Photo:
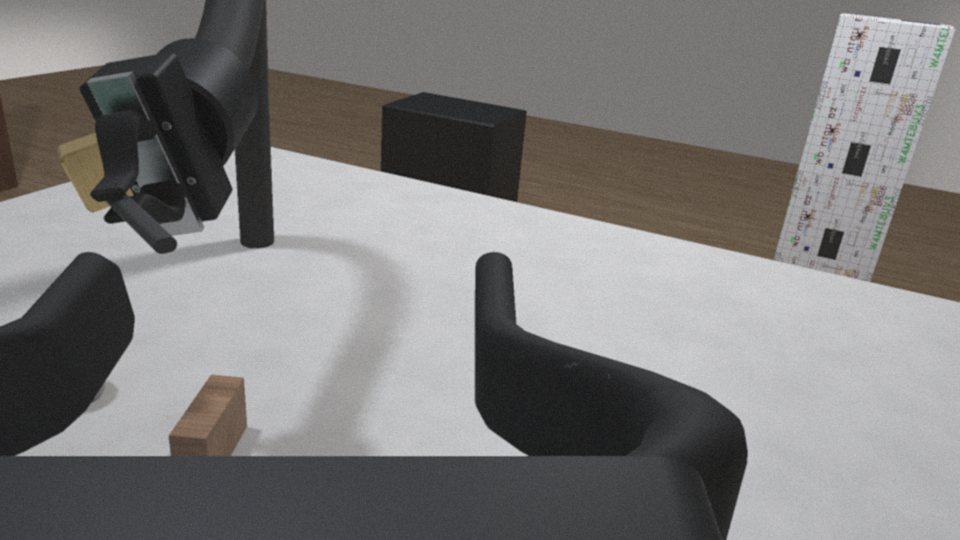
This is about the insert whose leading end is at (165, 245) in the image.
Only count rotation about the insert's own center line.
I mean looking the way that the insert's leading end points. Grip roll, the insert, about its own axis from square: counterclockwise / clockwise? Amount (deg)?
18° counterclockwise
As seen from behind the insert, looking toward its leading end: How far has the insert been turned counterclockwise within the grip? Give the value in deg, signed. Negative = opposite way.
18
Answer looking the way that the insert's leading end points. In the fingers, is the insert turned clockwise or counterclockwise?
Counterclockwise
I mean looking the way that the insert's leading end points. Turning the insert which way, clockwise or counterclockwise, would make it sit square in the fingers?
Clockwise
